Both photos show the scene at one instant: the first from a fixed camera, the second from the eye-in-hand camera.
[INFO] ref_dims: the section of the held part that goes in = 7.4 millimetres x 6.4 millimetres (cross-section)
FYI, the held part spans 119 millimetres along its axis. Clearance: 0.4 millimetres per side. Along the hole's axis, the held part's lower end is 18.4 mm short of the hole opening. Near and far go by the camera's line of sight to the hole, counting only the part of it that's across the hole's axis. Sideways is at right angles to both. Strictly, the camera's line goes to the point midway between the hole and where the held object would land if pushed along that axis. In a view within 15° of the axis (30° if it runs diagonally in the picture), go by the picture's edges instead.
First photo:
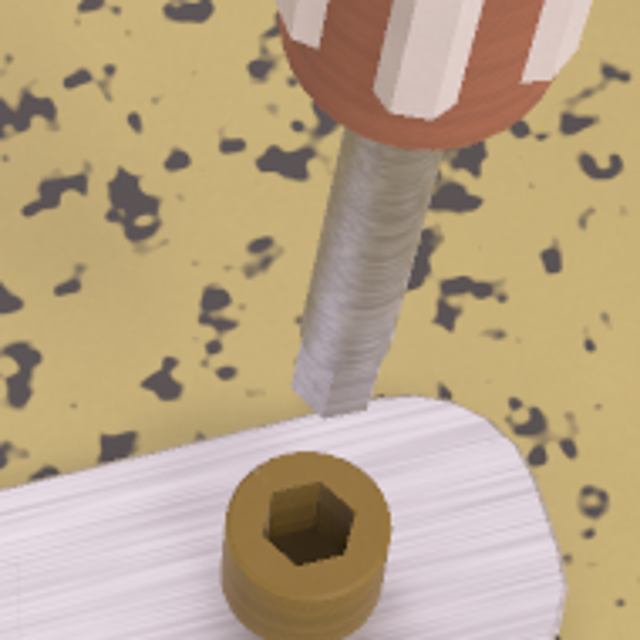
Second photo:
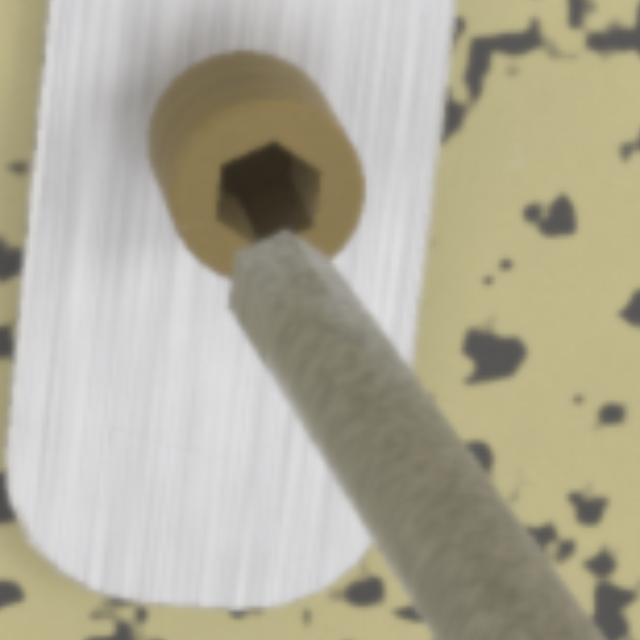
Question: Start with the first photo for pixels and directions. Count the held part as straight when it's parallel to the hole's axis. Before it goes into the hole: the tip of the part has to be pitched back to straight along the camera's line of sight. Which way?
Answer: Toward the lens
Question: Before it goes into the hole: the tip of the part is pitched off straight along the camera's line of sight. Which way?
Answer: Away from the lens
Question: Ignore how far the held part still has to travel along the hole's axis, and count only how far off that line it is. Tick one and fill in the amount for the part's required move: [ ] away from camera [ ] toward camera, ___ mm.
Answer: Toward camera, 4 mm
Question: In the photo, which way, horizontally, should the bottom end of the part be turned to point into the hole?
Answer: Right
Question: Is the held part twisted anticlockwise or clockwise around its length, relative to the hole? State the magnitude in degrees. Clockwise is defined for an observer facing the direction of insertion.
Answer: Clockwise, 2.2 deg
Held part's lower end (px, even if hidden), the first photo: (334, 381)
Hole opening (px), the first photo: (308, 523)
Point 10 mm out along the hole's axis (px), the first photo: (316, 469)
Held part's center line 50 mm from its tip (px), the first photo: (401, 106)
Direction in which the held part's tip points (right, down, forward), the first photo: [-0.01, 0.27, 0.96]
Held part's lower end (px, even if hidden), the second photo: (276, 279)
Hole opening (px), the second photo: (268, 195)
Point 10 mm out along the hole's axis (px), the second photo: (297, 255)
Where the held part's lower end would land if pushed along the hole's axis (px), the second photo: (224, 166)
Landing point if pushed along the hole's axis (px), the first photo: (319, 483)
